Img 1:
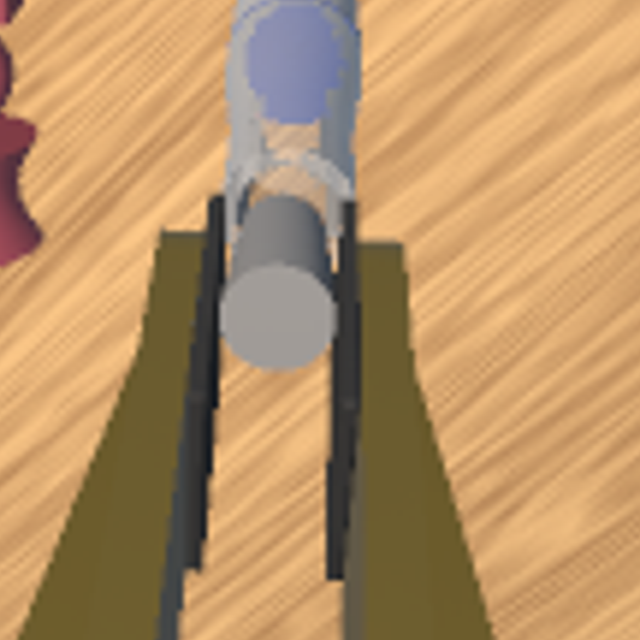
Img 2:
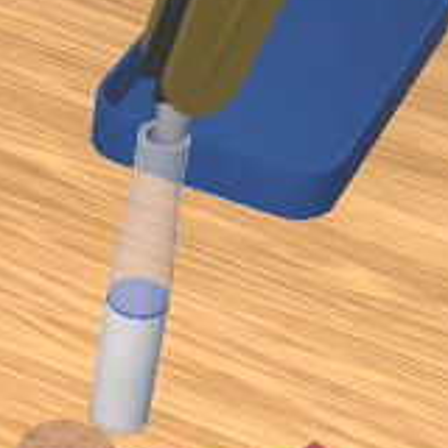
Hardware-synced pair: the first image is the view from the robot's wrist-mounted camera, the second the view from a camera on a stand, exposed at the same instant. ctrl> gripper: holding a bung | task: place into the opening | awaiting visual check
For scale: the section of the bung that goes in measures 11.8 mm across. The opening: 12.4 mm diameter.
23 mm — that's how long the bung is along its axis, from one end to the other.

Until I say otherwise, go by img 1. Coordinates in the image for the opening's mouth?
(288,214)

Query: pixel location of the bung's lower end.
(283,233)

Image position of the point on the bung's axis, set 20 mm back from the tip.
(278,307)

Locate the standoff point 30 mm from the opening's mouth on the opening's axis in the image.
(283,321)

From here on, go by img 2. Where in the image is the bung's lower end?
(171,132)

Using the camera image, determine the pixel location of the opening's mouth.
(164,135)

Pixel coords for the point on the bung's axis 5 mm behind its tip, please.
(174,118)

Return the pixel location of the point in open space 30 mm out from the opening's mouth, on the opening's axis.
(178,53)

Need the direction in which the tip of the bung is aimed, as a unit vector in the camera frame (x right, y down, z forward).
[-0.06, 0.72, 0.69]

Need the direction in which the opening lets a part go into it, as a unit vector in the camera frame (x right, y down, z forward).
[-0.04, 0.72, 0.69]

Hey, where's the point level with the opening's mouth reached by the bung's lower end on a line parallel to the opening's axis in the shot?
(171,135)

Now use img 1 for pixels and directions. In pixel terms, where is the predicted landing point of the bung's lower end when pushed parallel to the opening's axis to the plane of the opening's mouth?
(283,229)

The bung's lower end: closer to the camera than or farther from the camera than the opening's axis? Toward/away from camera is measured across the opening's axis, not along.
Farther

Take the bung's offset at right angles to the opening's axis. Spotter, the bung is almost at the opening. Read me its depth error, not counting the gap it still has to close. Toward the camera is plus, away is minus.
-1.9 mm

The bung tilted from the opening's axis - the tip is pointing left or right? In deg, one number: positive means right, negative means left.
+0.4

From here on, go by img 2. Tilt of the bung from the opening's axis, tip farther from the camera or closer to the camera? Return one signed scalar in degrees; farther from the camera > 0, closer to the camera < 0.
-0.1
